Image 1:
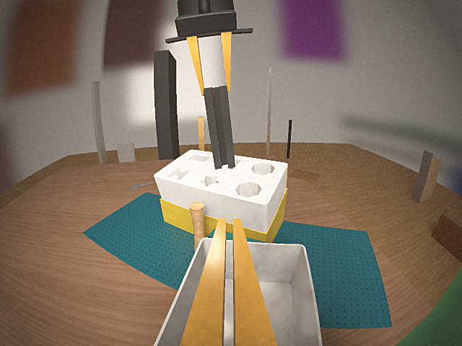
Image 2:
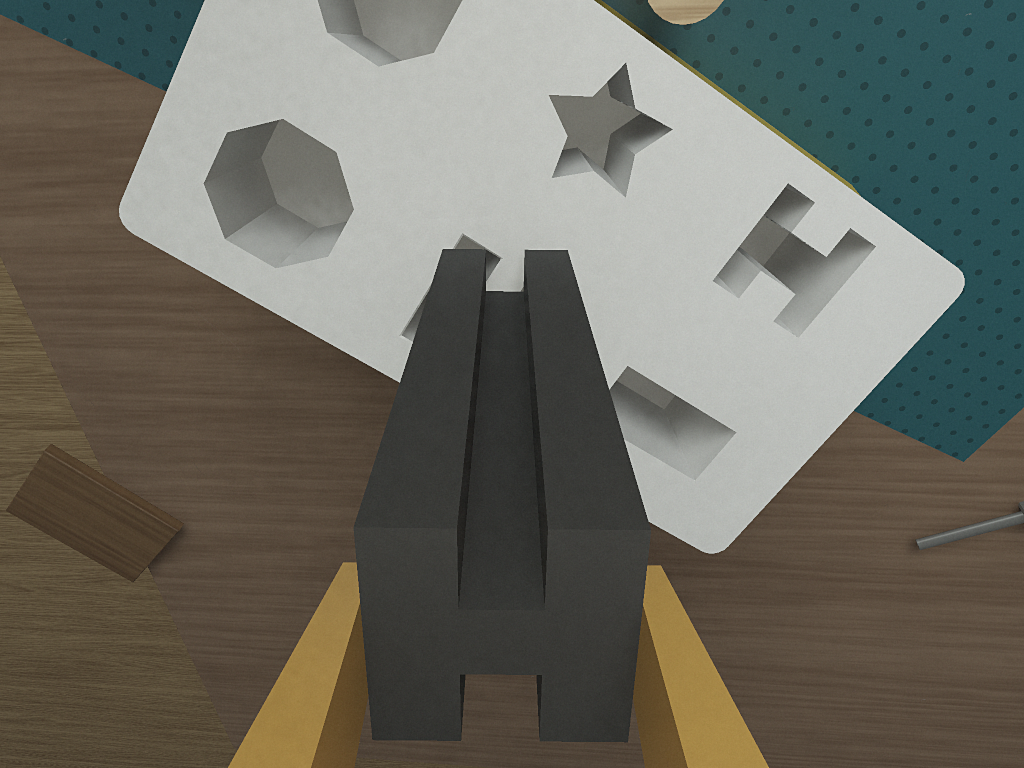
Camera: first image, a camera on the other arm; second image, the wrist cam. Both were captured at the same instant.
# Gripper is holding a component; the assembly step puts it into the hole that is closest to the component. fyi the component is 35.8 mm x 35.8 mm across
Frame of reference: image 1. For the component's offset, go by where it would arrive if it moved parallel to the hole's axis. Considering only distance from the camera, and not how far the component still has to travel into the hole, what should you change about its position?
Move it farther from the camera
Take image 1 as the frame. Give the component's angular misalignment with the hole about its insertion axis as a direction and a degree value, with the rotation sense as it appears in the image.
anticlockwise 32 deg
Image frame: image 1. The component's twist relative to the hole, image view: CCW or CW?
CCW
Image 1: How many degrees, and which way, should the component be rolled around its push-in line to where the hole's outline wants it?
32° clockwise.
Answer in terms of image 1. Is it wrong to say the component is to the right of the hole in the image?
Yes
